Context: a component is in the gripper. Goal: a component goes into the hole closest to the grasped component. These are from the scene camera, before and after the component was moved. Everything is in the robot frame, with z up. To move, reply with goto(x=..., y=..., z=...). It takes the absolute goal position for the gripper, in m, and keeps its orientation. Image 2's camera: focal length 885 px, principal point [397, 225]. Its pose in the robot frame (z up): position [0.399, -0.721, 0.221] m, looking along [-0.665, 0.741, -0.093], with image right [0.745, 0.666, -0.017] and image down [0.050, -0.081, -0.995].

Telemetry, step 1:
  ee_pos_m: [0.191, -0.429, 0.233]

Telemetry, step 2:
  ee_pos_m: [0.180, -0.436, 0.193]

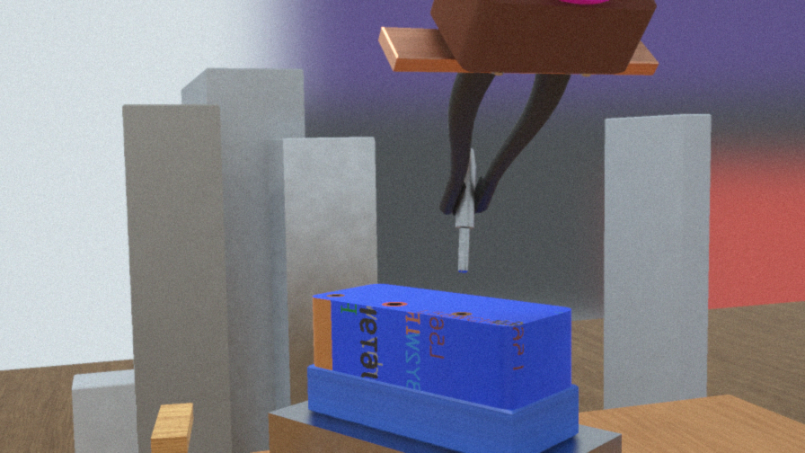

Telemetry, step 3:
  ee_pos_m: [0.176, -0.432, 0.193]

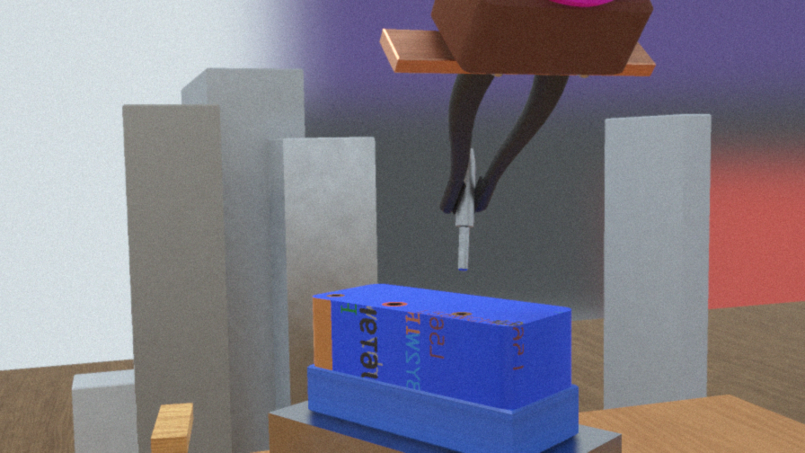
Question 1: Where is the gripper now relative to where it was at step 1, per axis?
[-0.015, -0.003, -0.040]

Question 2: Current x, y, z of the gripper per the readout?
[0.176, -0.432, 0.193]

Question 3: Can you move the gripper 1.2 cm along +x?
goto(x=0.188, y=-0.432, z=0.193)
